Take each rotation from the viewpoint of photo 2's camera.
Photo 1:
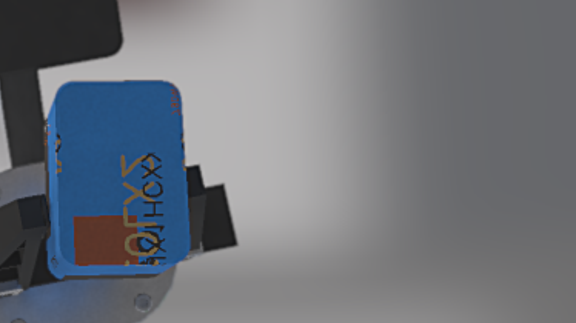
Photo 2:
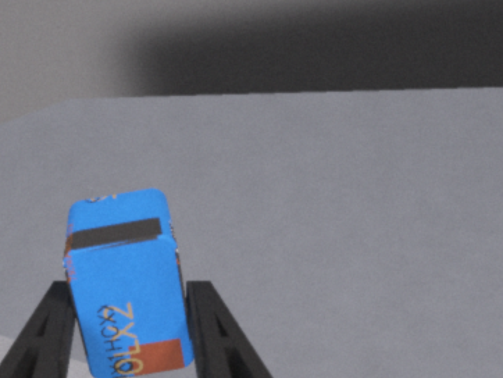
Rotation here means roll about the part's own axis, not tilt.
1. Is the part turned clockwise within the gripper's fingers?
no
